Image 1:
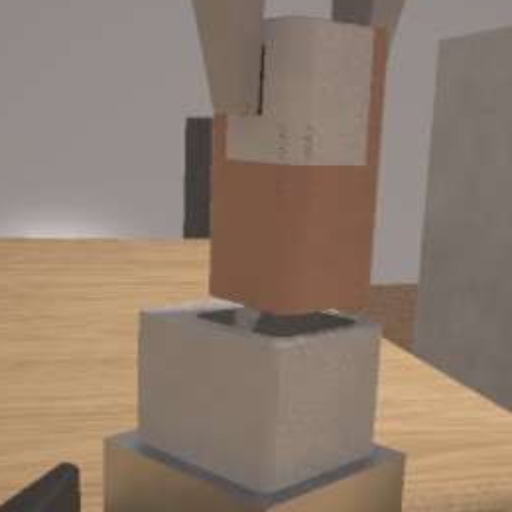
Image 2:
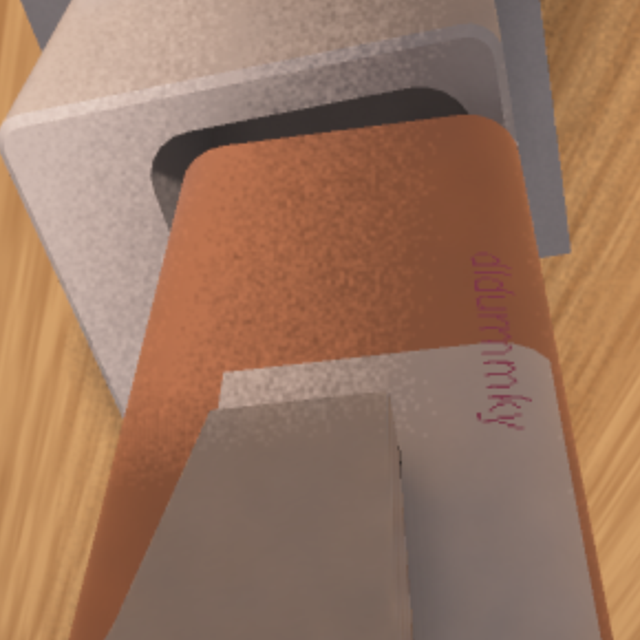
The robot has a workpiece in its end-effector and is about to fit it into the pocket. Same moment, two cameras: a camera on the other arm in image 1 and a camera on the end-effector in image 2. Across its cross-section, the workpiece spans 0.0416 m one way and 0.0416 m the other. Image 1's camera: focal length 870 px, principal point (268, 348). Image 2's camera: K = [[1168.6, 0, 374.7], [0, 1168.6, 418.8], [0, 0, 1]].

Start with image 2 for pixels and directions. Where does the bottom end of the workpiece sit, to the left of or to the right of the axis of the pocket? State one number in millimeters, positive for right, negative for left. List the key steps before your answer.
Tip at (366, 274), pocket at (336, 252)
Gap along the axis ≈ 7.7 mm
Pushed straight in, it lands at (367, 243)
Its miss has a component of 30.8 px right
Scale that way ≈ 7.37 px/mm
Offset = 30.8 / 7.37 = 4.2 mm
So: 4.2
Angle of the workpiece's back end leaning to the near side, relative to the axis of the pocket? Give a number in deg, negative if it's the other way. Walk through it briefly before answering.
Tip at (366, 274)
20 mm back along its center line: (365, 369)
If it were straight, that would be at (363, 368)
The difference has a component of 1.0 px to the far side
At about 6.74 px/mm, that's 1.0 / 6.74 = 0.1 mm
Its back end leans asin(0.1 / 20) = 0° that way
So: 0
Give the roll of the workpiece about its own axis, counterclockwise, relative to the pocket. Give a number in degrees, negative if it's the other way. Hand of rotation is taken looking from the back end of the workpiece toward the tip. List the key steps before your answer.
Across its tip, its midline runs from (210, 293) to (526, 255)
Matched to the pocket, that would run from (213, 302) to (525, 245)
So it's rolled about 4° clockwise
So: -4
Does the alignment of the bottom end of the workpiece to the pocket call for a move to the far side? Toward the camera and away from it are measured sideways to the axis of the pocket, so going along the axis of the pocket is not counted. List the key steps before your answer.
Image 2: tip at (366, 274), pocket at (336, 252)
Image 1: tip at (288, 298), pocket at (276, 318)
Let g be the gap along the axis, d the offset away from image 2's camera, and s the offset to the right in image 2
s ≈ 4.2 mm
In image 2 it looks 2.5 mm out along the axis: 0.53 g + 0.85 d - 0.02 s = 2.5
In image 1 it looks 7.0 mm out along the axis: 0.98 g - 0.11 d - 0.17 s = 7.0
Solving: g = 7.7 mm, d = -1.7 mm
So: Yes
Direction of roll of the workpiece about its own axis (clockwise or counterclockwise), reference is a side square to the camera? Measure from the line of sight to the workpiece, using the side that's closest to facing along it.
Counterclockwise
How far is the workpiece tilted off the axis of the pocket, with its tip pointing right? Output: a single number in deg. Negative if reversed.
-1
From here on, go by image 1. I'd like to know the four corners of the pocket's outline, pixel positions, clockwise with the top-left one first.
(187, 315), (273, 301), (364, 322), (280, 339)
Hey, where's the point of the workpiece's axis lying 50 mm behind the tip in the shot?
(296, 144)
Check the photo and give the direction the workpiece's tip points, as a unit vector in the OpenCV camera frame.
[-0.04, 0.97, 0.25]
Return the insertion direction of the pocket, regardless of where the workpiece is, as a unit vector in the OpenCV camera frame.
[-0.04, 0.97, 0.24]
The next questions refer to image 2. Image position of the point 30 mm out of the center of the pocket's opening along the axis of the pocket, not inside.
(326, 390)
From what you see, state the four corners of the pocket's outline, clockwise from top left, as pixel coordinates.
(135, 141), (465, 76), (512, 349), (231, 395)
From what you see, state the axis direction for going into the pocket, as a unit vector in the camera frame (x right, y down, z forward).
[0.01, -0.65, 0.76]
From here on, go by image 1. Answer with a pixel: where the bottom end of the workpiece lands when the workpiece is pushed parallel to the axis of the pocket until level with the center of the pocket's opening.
(287, 320)
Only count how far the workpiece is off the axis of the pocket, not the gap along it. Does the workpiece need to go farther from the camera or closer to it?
Farther from the camera, by 2.6 mm.
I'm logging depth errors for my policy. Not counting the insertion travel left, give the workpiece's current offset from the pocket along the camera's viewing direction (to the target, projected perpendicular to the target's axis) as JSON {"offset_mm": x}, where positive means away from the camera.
{"offset_mm": -2.6}
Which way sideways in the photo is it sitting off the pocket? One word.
right
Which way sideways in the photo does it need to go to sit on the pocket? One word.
left
